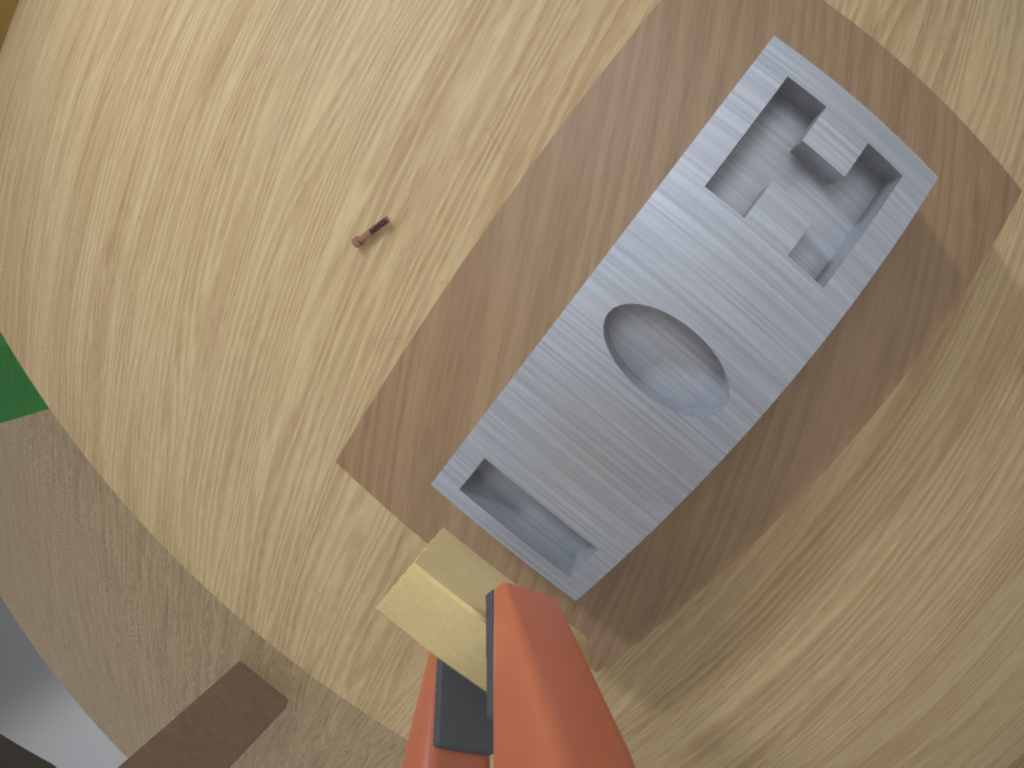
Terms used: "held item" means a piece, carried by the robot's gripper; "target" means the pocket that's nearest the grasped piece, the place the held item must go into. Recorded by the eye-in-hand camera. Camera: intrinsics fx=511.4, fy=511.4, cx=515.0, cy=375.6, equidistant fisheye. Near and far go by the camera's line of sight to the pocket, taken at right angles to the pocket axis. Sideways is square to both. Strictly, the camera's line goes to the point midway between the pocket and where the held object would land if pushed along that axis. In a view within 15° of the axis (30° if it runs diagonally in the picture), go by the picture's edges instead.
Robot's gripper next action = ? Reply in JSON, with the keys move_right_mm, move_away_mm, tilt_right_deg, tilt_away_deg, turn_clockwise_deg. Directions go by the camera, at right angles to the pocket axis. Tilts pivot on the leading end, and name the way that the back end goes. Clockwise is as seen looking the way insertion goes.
{"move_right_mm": -3.4, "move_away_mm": -0.9, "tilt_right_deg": -5, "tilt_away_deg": 16, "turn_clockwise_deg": 0}
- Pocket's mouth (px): x=527, y=520
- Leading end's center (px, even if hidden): x=498, y=602
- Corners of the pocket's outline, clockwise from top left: x=484, y=457, x=598, y=549, x=568, y=577, x=459, y=489
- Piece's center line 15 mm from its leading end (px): x=489, y=633
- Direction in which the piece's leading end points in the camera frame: [0.07, 0.03, 1.00]
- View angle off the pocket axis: 31°
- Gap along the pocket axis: 36.2 mm
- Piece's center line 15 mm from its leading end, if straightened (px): x=475, y=645
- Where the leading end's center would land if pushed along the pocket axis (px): x=537, y=528
